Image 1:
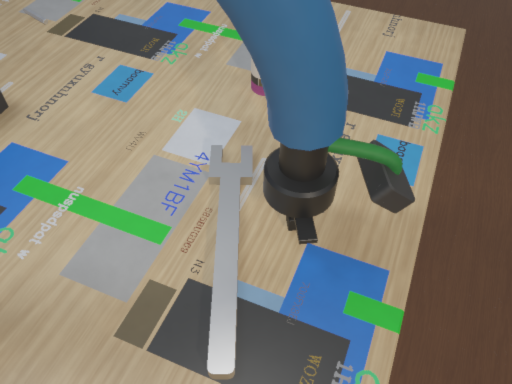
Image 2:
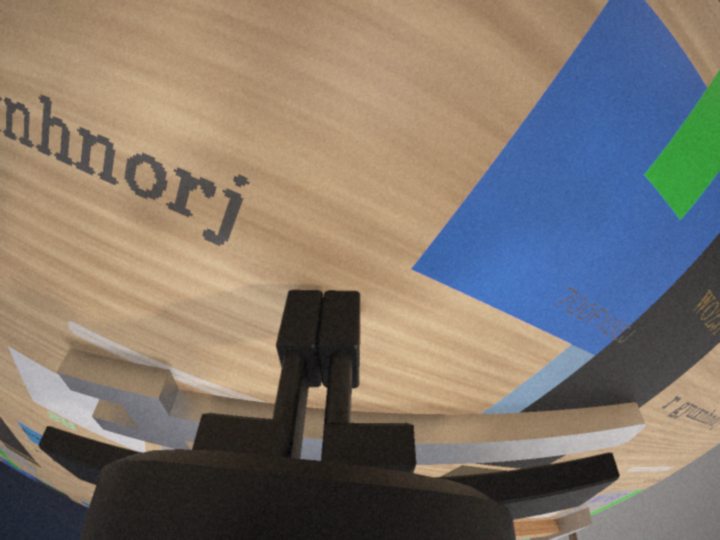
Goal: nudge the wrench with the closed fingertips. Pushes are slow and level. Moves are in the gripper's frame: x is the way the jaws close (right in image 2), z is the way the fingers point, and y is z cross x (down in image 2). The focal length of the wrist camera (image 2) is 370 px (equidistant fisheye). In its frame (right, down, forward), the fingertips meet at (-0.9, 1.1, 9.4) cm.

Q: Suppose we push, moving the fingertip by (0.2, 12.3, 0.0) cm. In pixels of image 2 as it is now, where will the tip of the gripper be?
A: (347, 477)

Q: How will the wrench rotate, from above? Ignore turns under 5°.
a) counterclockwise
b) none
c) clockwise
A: a

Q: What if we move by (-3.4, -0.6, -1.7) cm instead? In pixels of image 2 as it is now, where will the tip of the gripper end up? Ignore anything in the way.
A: (174, 341)
